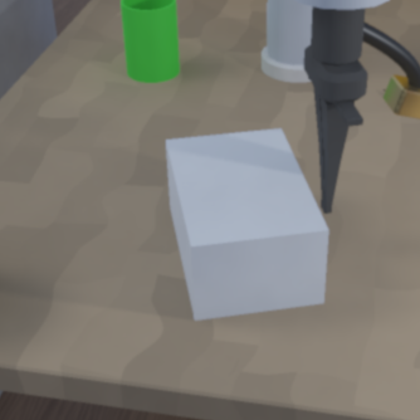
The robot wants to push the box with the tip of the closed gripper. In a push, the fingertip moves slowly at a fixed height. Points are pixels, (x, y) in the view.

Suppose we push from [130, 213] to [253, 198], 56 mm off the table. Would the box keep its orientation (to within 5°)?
Yes.
